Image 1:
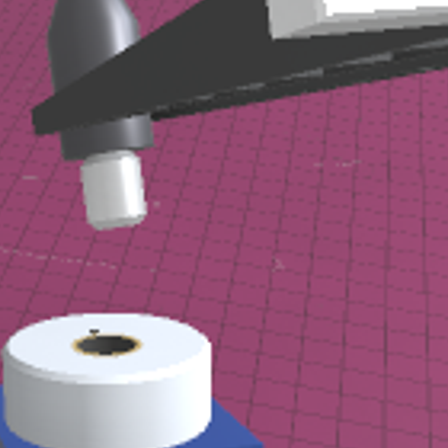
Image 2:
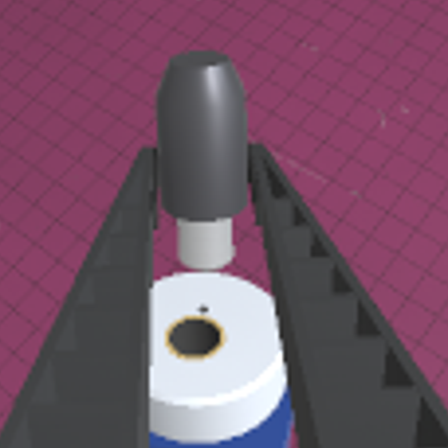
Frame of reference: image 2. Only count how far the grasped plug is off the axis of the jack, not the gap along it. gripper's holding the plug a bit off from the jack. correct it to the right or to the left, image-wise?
to the left
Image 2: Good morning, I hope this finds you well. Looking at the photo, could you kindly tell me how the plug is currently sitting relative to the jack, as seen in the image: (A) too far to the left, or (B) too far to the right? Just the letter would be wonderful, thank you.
B
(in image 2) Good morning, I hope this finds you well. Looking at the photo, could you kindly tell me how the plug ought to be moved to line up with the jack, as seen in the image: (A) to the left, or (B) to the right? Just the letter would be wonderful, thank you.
A
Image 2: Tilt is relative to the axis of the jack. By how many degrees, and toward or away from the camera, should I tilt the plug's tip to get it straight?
14.5 degrees, away from the camera.
